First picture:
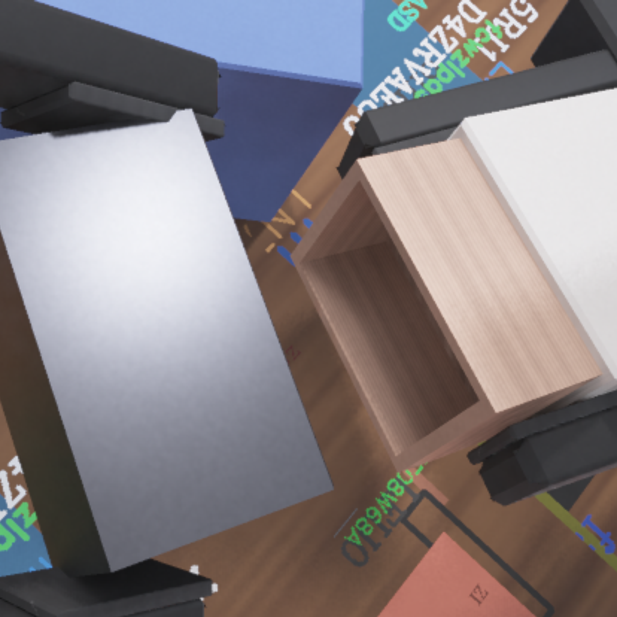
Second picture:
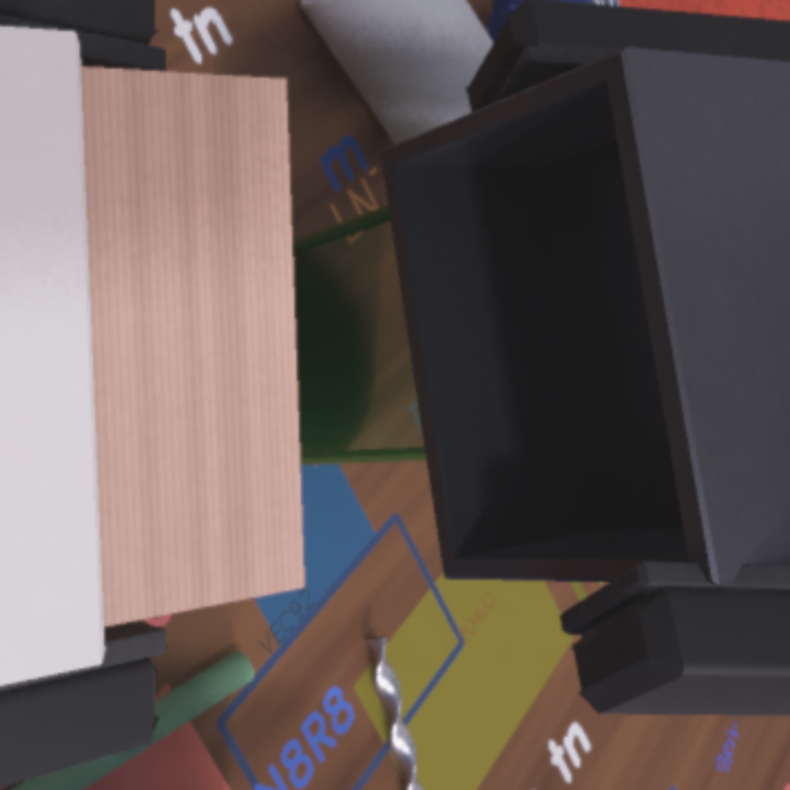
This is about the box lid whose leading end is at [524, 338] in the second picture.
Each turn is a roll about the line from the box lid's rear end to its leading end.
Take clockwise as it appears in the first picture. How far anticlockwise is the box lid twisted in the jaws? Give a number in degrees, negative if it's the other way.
17
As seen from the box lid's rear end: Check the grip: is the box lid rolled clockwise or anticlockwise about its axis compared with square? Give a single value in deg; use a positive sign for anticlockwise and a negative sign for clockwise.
17
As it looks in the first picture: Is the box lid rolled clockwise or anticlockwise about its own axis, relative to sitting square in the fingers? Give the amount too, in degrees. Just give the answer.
anticlockwise, 17°
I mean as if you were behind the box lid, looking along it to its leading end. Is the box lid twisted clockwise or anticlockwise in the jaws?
anticlockwise
